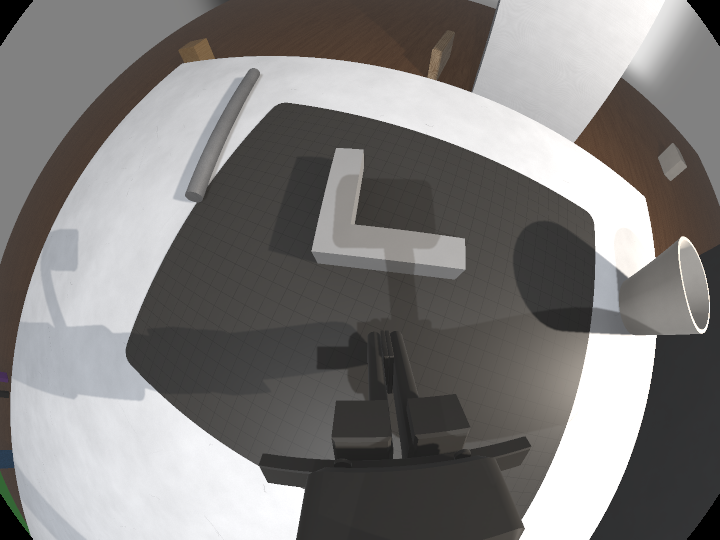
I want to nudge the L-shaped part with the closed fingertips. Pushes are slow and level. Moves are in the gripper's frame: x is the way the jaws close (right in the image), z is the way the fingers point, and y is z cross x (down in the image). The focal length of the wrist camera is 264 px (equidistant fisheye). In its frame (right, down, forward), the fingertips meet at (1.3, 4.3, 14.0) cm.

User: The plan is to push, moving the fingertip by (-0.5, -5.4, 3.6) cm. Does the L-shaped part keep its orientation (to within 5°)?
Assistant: Yes.

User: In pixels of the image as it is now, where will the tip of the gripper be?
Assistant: (371, 239)

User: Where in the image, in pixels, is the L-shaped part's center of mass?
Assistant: (369, 224)

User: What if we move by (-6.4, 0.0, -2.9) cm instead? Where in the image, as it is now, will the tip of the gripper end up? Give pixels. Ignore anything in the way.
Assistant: (253, 378)

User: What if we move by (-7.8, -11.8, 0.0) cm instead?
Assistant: (226, 134)

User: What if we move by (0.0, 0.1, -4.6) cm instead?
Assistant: (392, 407)

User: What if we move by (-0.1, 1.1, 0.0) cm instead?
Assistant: (382, 365)

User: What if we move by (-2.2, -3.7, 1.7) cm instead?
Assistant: (343, 275)
